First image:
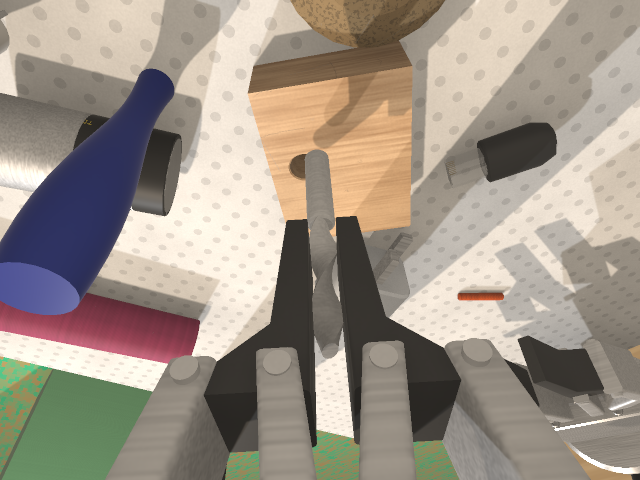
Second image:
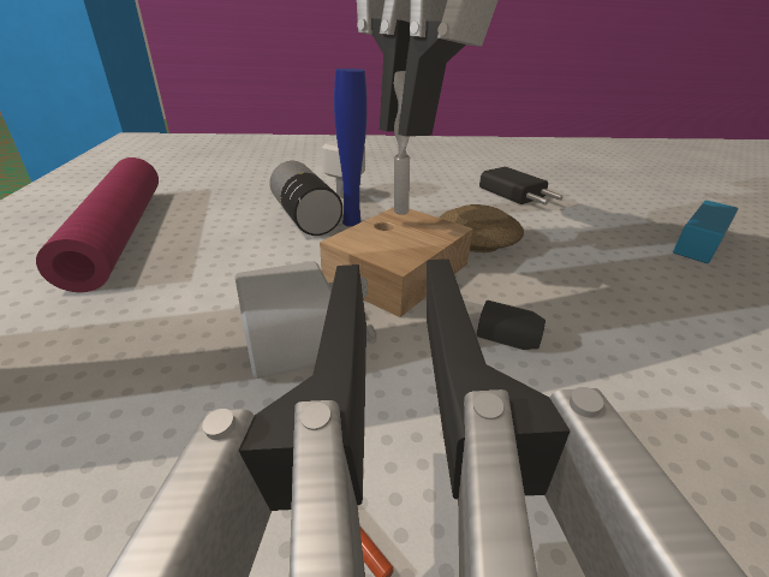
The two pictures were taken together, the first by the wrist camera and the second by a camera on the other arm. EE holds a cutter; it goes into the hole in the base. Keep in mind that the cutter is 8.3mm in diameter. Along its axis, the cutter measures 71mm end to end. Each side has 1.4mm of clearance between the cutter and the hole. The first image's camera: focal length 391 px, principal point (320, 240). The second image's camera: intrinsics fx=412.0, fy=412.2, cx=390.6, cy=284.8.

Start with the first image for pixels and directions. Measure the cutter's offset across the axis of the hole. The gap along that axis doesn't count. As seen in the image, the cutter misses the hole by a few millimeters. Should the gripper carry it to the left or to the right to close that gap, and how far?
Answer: To the left, 4 mm
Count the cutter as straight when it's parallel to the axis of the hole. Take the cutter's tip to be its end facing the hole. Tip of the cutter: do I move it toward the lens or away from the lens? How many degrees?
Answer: Away from the lens, 5°
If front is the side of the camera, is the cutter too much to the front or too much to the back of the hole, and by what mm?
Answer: Too much to the front, 9 mm.
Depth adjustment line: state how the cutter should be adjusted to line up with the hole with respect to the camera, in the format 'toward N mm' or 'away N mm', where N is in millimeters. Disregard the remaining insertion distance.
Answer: away 9 mm
